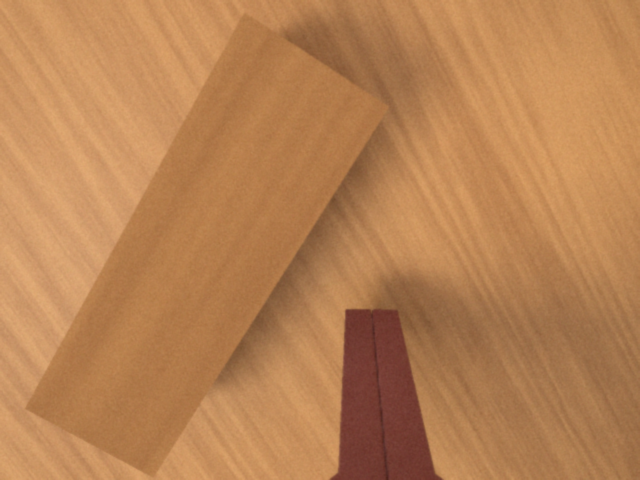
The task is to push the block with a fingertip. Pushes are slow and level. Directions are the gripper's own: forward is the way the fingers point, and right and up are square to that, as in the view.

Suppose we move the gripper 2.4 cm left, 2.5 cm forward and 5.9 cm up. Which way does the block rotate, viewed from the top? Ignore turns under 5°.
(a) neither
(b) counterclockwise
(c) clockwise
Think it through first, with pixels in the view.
The push goes from (369, 336) to (255, 30).
In the view, it goes mostly up.
The center of mass is at (212, 248). Projected to the push's height, it's at (215, 244).
The push's line passes right of the center of mass.
Pushing up, right of the center of mass, turns it counterclockwise.
Answer: b

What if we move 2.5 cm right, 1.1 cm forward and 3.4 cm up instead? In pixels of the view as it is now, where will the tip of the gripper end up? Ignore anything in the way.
(501, 177)
